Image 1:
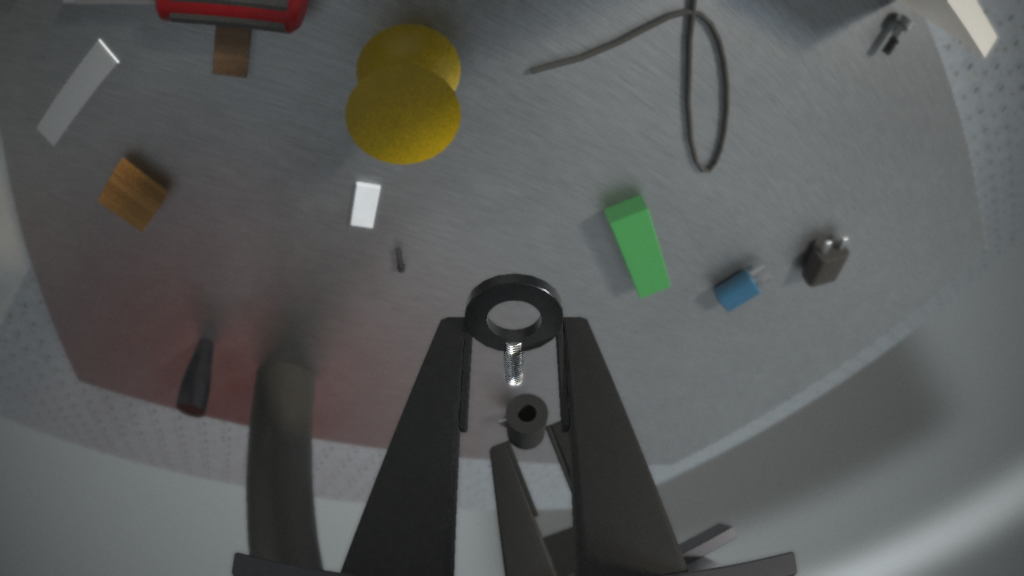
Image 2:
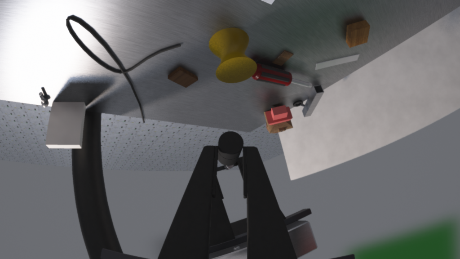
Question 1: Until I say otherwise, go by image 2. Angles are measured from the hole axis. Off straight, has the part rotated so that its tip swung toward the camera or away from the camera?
Toward the camera
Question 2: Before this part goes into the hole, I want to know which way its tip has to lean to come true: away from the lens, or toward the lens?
Away from the lens
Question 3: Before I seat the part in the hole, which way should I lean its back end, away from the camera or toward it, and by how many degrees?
Toward the camera, by 11 degrees.
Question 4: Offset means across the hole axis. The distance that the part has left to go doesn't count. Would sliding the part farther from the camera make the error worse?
Yes
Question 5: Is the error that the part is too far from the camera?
Yes
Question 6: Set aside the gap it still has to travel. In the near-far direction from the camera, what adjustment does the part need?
Move it nearer the camera.
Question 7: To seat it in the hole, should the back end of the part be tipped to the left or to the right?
right
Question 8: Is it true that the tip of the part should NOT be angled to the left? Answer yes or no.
no
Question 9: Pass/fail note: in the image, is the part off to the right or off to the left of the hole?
Off to the right
